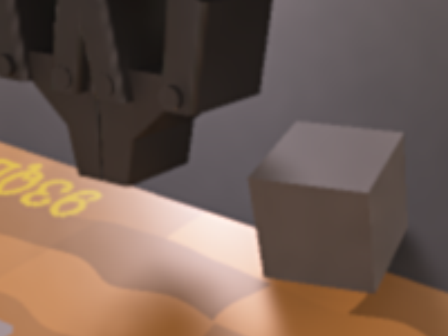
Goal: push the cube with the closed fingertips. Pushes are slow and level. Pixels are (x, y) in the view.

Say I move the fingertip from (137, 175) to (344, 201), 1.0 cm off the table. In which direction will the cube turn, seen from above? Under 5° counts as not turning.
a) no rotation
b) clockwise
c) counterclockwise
b
